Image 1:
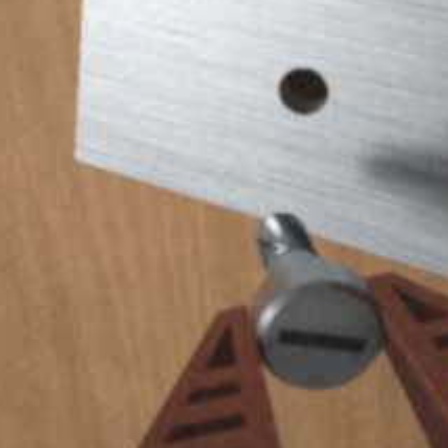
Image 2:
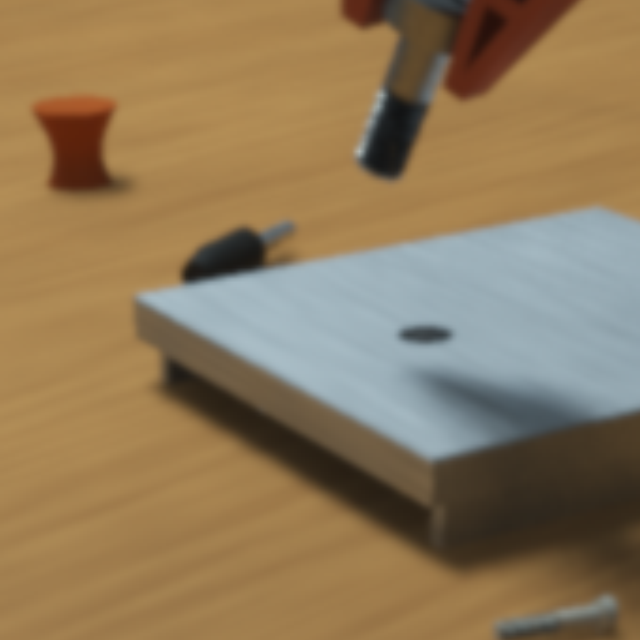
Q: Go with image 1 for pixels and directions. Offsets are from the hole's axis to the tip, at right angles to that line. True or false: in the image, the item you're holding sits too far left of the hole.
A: False
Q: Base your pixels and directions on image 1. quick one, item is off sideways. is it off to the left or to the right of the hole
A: to the right
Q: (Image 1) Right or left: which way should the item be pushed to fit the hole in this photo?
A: It should be pushed to the left.
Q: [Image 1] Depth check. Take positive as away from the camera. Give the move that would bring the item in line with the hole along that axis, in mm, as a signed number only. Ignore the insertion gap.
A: -11.0
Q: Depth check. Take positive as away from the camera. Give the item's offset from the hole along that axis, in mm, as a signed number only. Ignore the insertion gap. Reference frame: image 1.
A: +11.0
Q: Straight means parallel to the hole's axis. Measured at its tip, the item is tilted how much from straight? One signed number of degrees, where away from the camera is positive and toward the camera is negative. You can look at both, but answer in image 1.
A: +15°
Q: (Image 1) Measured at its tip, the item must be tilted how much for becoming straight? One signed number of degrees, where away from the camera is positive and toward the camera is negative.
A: -15°
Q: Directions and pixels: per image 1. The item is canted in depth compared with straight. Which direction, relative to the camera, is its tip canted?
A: Away from the camera
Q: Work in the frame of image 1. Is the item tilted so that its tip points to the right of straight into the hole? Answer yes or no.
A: no
